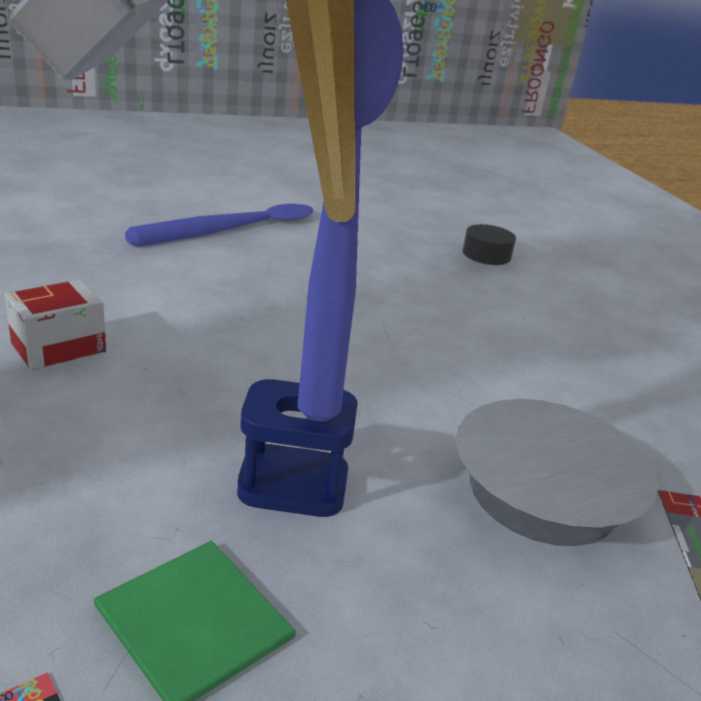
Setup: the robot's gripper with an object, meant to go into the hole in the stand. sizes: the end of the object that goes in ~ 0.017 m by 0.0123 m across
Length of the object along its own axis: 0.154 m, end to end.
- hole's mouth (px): (299, 406)
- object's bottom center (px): (318, 415)
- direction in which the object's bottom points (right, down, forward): [-0.11, 0.85, 0.52]
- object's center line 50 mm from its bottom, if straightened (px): (331, 302)
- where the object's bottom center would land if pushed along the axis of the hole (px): (317, 423)
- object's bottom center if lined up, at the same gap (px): (300, 399)
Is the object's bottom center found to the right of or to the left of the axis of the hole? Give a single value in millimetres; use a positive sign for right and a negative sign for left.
+7.9
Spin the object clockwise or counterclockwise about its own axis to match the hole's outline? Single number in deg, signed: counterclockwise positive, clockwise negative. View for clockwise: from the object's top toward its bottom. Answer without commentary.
-2
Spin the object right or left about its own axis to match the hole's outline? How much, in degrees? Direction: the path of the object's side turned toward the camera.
left, 2°
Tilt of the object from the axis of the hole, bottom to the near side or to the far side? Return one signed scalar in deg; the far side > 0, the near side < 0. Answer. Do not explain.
0
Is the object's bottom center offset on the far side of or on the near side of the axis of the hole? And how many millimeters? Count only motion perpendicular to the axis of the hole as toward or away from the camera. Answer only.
near side, 9.8 mm
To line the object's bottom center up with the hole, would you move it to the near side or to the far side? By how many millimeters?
far side, 9.8 mm
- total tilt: 0°
